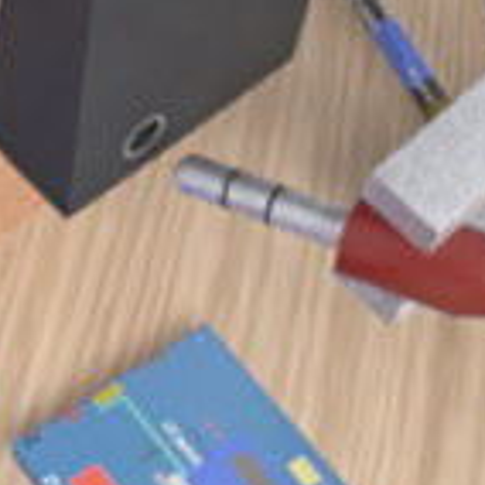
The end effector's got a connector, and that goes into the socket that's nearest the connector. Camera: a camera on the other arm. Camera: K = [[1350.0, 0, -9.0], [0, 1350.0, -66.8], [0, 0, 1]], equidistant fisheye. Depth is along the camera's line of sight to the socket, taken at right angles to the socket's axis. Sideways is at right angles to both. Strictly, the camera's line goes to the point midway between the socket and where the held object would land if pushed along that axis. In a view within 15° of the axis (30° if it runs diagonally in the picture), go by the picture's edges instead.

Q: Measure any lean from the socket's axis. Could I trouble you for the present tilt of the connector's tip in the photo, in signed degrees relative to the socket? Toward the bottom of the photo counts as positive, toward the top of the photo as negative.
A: +20°

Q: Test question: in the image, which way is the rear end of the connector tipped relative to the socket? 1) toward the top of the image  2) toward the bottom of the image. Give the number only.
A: 1

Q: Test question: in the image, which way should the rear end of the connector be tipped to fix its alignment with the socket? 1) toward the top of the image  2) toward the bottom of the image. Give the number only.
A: 2
